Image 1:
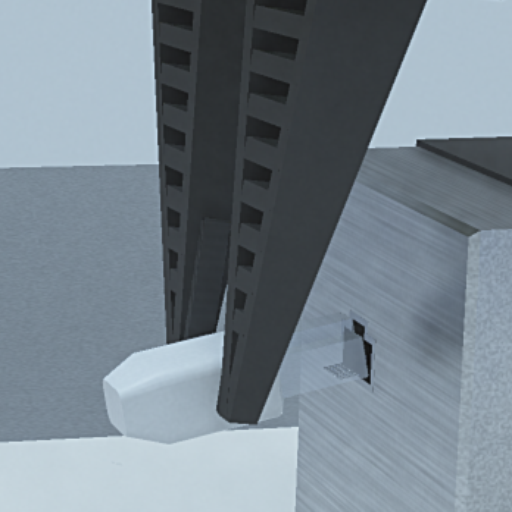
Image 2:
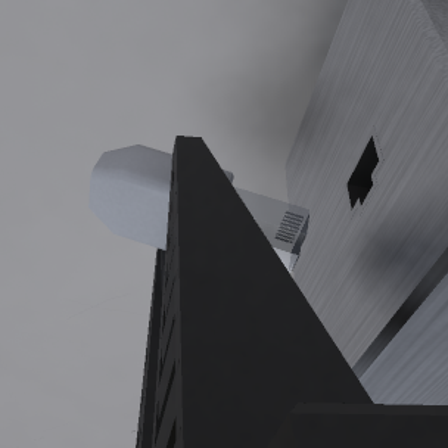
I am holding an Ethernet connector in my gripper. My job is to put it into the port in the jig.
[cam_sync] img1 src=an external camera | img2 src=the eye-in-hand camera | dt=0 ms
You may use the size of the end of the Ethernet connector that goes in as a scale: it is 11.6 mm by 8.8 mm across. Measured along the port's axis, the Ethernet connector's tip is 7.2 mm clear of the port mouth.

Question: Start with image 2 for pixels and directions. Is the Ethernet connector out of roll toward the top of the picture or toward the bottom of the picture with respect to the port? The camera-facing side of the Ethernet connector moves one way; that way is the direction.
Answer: Up
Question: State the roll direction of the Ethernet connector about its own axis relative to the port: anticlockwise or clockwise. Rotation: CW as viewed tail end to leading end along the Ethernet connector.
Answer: Anticlockwise
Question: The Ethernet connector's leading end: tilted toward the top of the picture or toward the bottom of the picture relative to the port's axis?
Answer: Down
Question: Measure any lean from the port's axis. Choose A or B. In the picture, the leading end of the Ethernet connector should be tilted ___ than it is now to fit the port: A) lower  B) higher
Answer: B
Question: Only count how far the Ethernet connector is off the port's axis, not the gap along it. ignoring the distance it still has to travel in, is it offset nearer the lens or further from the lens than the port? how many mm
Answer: further from the lens, 5.8 mm
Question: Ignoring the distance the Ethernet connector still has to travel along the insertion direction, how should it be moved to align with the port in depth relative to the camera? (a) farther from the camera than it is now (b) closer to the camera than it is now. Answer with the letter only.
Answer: b
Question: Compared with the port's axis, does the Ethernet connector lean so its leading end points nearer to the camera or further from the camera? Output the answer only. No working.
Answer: Nearer
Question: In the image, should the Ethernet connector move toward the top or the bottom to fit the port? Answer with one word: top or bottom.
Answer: top
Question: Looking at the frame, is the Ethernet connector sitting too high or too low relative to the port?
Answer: Too low
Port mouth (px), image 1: (357, 355)
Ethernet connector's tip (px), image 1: (351, 347)
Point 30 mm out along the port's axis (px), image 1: (186, 365)
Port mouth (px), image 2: (362, 173)
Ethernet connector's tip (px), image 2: (298, 243)
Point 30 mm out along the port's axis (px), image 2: (192, 144)
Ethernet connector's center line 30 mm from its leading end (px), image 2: (145, 195)
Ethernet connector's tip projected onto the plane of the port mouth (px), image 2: (336, 249)
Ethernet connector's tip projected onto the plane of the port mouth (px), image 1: (394, 345)
